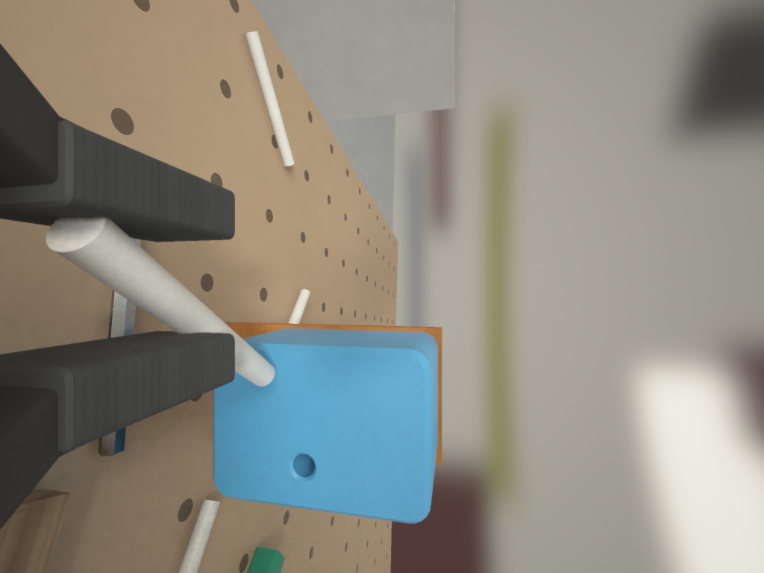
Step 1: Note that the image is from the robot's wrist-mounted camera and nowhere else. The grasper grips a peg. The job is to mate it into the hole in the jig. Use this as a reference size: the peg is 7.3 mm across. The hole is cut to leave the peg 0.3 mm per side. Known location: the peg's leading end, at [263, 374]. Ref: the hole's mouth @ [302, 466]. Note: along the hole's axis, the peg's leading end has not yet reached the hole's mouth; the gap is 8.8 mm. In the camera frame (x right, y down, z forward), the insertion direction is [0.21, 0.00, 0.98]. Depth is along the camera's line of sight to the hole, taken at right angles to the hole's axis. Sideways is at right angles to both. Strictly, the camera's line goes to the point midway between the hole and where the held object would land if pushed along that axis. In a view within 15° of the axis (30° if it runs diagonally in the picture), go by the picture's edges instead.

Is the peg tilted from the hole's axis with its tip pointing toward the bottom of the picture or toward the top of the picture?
down
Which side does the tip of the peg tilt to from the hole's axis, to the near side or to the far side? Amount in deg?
far side, 26°
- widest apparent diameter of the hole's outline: 24 px
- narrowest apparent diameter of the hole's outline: 21 px
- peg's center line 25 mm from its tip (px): [229, 347]
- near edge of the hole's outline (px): [311, 460]
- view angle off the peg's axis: 25°
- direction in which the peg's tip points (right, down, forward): [0.04, 0.48, 0.87]
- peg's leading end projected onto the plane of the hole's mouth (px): [277, 367]
